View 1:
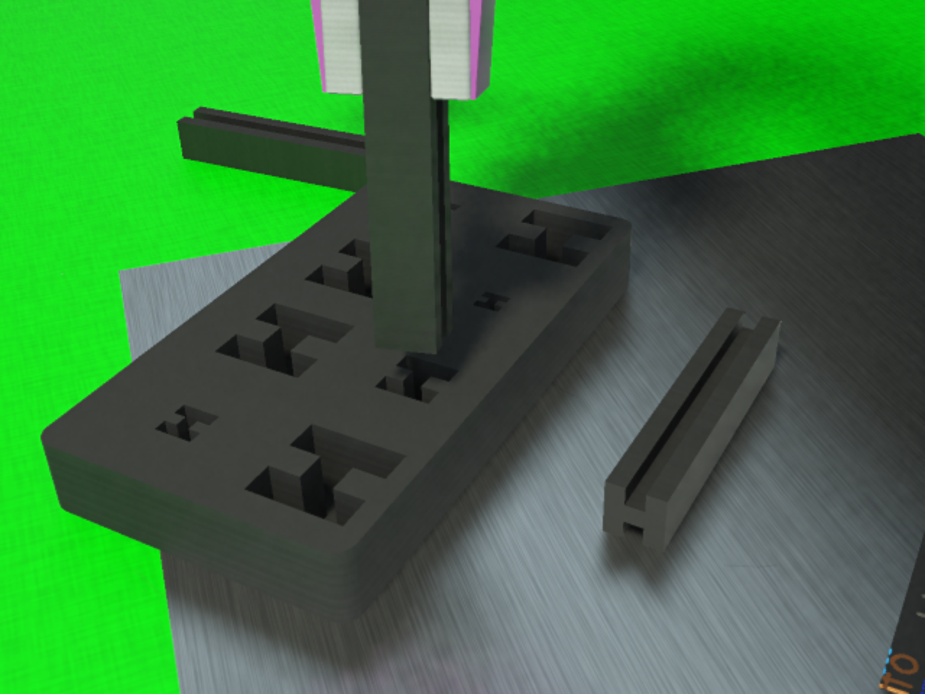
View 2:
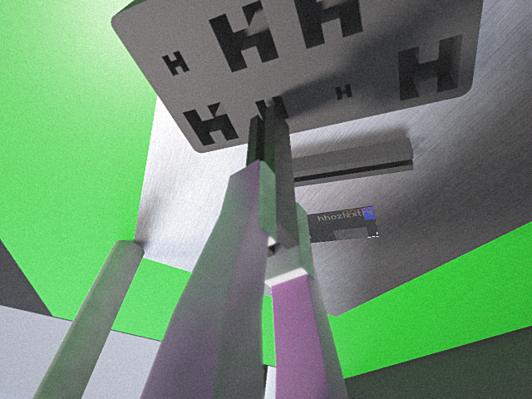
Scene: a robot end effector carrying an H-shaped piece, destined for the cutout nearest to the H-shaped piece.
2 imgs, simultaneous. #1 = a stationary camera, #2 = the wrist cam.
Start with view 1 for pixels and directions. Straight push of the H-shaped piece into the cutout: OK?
Not yet. Swing the H-shaped piece's back end 9° closer to the camera, pivoting on its tip. Twist it 14° clockwise, as seen from its back end. Then guide it straight in.

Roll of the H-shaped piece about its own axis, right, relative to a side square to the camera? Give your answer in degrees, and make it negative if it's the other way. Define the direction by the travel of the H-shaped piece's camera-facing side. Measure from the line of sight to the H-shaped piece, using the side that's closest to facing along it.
-17
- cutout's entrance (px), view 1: (417, 378)
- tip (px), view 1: (414, 338)
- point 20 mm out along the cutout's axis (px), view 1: (413, 323)
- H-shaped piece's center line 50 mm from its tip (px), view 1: (409, 174)
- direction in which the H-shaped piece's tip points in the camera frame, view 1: [0.01, 0.91, 0.42]
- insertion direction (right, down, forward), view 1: [0.03, 0.83, 0.56]
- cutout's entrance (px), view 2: (272, 110)
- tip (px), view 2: (269, 122)
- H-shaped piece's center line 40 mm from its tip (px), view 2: (269, 157)
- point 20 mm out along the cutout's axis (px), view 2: (268, 127)
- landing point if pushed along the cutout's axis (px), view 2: (272, 110)
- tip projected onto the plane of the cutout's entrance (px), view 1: (417, 378)
